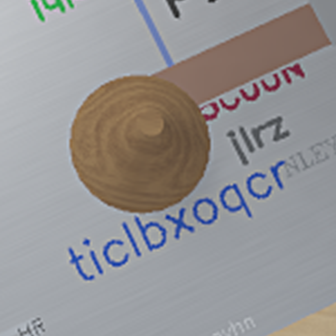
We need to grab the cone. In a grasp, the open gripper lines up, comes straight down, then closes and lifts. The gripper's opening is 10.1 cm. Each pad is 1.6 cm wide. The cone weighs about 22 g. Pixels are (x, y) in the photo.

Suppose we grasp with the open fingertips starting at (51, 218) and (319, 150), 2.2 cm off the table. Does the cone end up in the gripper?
No.
